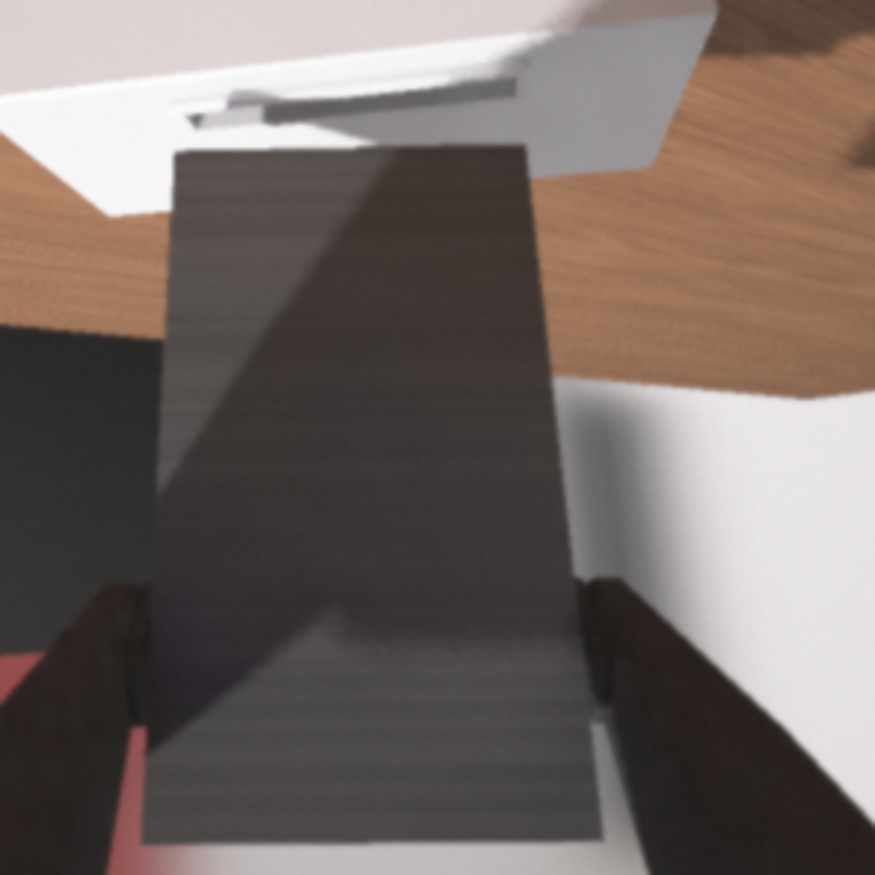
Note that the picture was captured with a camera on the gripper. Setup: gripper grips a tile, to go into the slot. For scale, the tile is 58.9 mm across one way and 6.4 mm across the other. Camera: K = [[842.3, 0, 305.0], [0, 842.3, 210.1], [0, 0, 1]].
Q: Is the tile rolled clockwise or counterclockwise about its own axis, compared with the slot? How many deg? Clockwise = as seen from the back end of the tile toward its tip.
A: Clockwise, 11°
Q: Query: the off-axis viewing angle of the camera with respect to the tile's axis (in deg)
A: 66°
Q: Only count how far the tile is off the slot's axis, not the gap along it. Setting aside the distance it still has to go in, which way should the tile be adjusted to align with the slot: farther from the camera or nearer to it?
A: Farther
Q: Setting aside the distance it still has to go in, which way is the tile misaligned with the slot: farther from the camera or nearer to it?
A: Nearer
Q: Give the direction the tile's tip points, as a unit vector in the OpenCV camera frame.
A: [-0.01, -0.94, 0.35]
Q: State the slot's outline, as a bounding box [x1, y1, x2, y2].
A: [182, 77, 516, 131]
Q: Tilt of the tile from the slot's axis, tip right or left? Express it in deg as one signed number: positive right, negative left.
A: 0
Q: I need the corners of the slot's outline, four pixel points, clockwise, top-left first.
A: x=182, y=114, x=516, y=77, x=515, y=97, x=195, y=131
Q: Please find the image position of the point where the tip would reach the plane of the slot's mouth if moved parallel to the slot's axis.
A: x=346, y=91
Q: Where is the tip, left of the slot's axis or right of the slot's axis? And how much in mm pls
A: 0 mm
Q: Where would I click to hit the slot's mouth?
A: x=346, y=106
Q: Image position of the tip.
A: x=348, y=153
